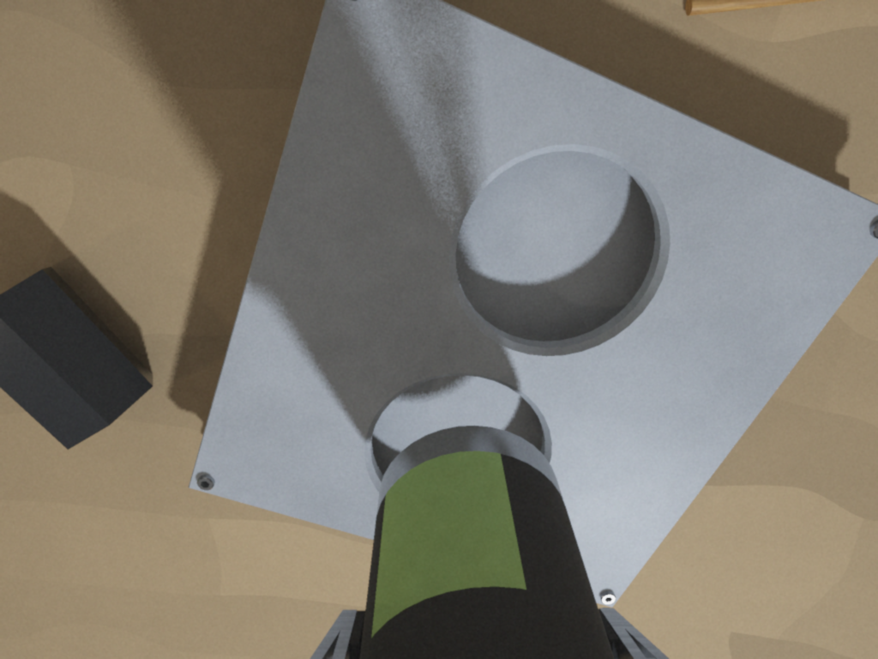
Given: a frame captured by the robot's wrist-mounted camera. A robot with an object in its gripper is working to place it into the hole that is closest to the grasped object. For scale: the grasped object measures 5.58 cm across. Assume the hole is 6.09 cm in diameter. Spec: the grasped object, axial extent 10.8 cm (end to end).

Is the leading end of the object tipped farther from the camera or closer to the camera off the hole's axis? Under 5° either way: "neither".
neither

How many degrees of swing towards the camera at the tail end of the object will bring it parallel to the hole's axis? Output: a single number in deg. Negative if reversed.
-1
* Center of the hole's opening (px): (458, 454)
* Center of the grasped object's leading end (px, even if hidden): (468, 497)
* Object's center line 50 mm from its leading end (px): (482, 642)
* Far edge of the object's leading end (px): (473, 559)
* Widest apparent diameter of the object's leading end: 165 px
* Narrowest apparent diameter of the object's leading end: 131 px
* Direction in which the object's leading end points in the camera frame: [-0.02, -0.40, 0.92]
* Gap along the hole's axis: 21.1 mm
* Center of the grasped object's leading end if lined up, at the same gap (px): (461, 497)
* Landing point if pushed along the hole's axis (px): (464, 454)
